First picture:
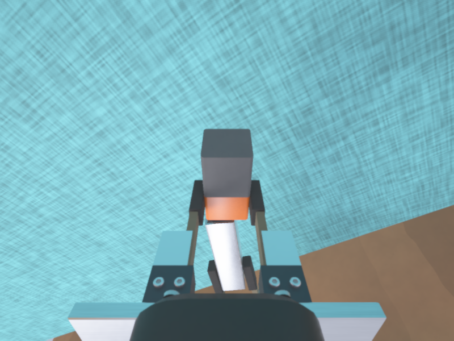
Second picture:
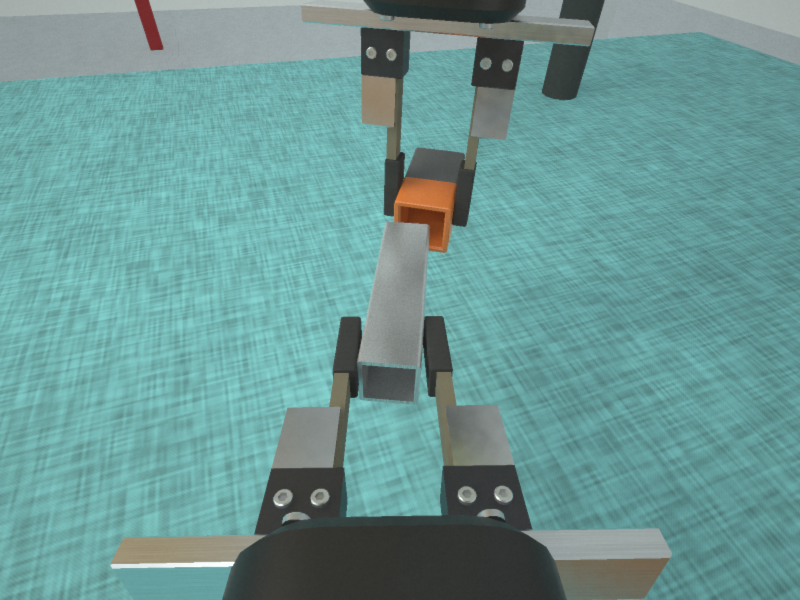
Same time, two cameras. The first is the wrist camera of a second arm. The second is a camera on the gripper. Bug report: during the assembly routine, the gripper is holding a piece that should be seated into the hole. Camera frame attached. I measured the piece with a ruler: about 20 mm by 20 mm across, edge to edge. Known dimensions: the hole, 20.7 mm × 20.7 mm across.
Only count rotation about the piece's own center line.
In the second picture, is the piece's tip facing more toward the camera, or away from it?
away
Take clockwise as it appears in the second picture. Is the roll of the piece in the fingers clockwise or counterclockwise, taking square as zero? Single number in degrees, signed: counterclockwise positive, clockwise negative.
-1
